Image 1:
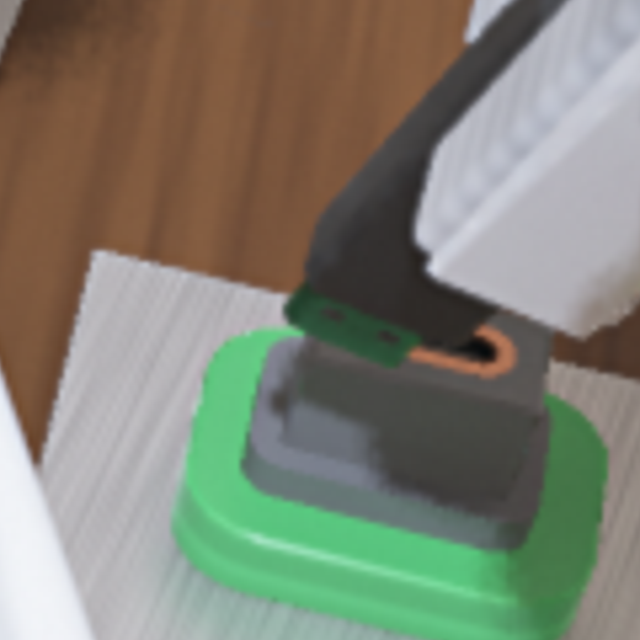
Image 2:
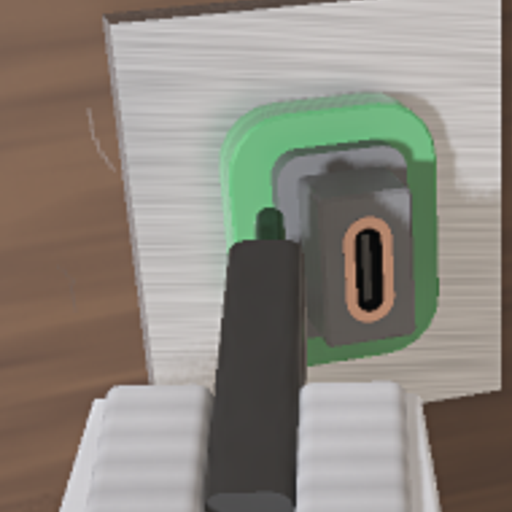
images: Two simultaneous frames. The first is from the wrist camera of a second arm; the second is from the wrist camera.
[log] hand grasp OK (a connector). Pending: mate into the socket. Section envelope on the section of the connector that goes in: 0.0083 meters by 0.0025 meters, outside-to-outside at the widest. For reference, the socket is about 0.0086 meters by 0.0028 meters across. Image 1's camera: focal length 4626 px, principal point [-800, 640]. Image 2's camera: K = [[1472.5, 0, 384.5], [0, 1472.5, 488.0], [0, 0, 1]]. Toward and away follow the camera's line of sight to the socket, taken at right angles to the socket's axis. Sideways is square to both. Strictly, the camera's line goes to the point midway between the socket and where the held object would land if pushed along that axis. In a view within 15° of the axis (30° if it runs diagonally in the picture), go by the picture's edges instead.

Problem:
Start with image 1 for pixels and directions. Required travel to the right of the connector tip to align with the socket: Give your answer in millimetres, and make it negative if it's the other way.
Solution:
5.4
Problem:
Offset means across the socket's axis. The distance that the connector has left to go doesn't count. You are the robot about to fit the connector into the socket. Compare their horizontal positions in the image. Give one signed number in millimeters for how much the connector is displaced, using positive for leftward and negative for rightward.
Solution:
+5.4 mm
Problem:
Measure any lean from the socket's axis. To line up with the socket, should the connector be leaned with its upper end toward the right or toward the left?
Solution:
Its upper end should be leaned toward the left.
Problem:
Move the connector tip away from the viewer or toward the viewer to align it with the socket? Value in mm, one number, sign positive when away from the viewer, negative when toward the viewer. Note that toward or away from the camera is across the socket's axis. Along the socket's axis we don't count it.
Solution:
11.6
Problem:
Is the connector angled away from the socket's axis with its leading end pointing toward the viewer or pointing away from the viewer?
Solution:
away
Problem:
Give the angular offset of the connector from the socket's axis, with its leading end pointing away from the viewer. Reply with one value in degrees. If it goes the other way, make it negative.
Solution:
15.0
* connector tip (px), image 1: [342, 333]
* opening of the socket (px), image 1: [433, 339]
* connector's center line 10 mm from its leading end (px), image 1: [411, 258]
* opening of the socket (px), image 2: [369, 270]
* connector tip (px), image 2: [271, 246]
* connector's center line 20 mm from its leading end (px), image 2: [263, 387]
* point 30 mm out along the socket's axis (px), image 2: [477, 394]
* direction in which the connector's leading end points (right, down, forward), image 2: [-0.02, -0.67, 0.74]
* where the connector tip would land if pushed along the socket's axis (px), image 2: [251, 219]
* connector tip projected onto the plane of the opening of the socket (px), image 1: [311, 425]
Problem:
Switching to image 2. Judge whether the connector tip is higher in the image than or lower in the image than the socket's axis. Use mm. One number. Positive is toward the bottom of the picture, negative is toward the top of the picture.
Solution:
-6.1
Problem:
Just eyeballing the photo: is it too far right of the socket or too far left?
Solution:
It's too far left.
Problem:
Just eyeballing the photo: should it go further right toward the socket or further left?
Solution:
It should go further right.
